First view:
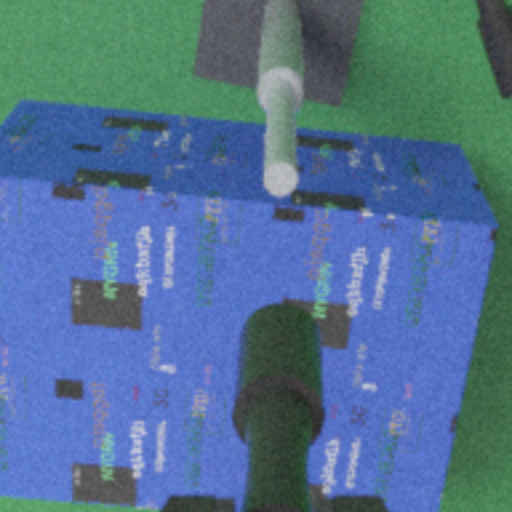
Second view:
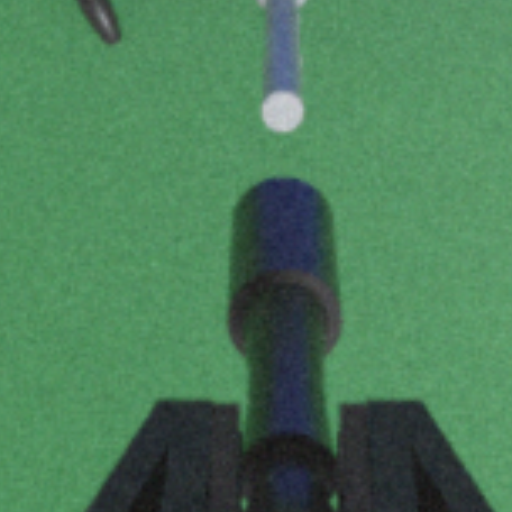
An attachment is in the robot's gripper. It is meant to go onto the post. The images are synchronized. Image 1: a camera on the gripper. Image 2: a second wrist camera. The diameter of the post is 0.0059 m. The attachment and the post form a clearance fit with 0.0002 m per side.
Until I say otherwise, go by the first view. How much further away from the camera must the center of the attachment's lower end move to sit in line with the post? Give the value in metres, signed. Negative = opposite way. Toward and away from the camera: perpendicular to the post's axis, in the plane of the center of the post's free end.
-0.007

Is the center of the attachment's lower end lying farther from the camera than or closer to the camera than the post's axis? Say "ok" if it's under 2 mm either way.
farther

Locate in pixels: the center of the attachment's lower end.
[280, 340]

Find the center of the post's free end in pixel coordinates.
[280, 179]

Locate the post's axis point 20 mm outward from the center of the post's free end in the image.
[280, 215]

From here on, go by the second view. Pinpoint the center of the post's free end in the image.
[282, 111]

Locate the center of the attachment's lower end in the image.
[282, 224]

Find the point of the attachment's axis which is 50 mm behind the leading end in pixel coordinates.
[288, 472]

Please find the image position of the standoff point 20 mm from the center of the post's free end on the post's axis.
[283, 164]

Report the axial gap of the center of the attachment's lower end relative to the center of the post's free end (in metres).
0.054 m

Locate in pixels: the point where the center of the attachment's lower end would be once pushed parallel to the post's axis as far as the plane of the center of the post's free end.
[281, 65]

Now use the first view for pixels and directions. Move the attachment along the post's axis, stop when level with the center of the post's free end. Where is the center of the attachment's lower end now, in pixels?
[281, 217]
